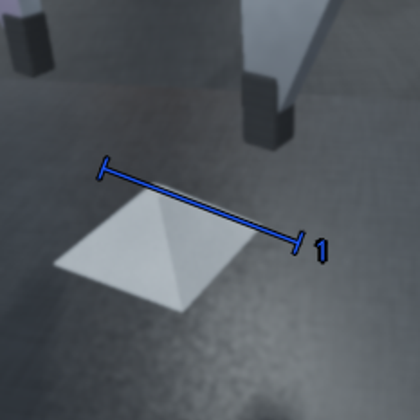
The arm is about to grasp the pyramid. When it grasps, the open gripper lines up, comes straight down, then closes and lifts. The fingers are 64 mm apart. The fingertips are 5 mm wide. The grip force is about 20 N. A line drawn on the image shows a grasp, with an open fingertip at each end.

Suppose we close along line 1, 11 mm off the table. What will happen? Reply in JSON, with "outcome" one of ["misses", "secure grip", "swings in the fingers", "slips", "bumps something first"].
{"outcome": "slips"}
